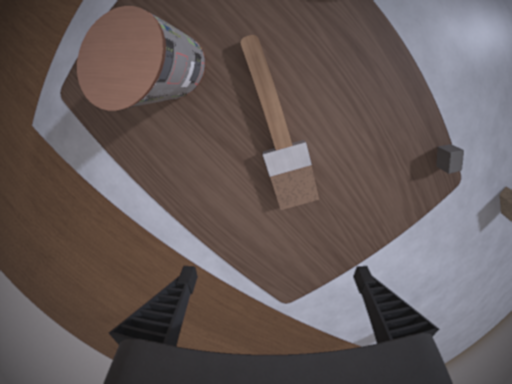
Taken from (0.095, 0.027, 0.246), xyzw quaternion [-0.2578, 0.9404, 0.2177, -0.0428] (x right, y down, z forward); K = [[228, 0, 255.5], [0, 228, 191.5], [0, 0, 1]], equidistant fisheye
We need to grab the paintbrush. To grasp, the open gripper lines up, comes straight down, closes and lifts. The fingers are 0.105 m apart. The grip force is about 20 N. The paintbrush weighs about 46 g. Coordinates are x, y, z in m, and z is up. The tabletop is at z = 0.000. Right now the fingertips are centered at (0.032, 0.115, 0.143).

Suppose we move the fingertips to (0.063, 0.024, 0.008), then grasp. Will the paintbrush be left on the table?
No
